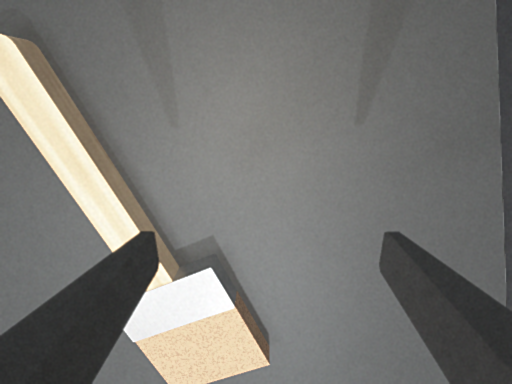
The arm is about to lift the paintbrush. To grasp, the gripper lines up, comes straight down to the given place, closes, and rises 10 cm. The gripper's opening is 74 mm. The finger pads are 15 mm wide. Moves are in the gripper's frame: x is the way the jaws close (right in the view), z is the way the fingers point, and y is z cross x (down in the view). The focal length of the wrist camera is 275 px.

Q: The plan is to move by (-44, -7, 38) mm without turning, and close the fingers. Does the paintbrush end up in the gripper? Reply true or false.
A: false

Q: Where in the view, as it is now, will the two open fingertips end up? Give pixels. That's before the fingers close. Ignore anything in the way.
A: (90, 191) and (250, 191)

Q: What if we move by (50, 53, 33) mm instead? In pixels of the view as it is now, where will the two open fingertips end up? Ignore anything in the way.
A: (292, 304) and (441, 305)

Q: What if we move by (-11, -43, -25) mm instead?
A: (26, 129) and (406, 124)
